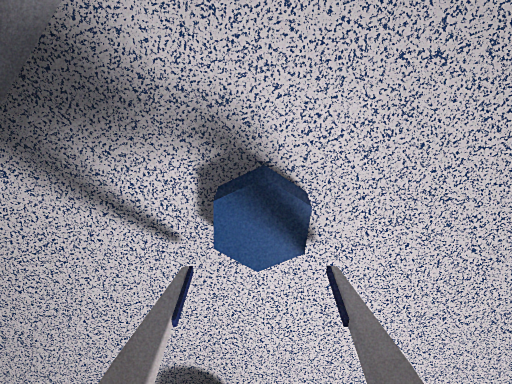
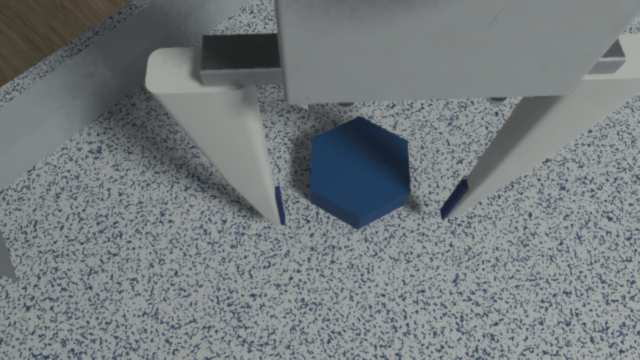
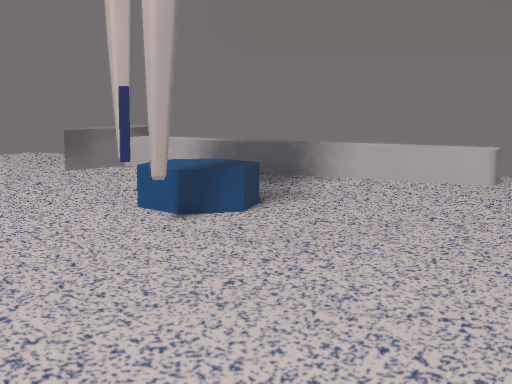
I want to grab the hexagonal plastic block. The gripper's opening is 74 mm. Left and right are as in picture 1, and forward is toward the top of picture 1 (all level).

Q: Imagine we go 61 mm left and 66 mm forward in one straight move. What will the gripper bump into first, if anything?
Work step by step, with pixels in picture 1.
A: Path of the gripper's tip: (259, 268) to (130, 153)
Height above the table: 17 mm to 17 mm
After 19 mm, a finger hits the hexagonal plastic block at (305, 245).
Answer: The hexagonal plastic block
